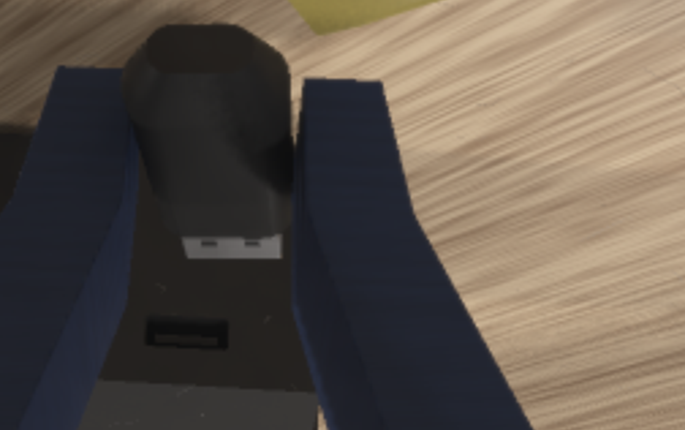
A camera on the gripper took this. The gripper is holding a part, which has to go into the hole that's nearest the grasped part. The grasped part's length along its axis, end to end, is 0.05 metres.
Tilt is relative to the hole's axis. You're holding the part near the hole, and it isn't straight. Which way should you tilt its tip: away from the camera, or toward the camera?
toward
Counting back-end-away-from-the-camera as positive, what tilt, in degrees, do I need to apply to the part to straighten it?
9 degrees
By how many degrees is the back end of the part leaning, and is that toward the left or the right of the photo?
5°, toward the left.
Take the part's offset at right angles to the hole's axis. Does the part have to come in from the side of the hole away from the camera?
No
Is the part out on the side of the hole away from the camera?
No
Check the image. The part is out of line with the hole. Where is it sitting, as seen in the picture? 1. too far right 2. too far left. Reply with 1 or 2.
1
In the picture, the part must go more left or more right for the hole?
More left
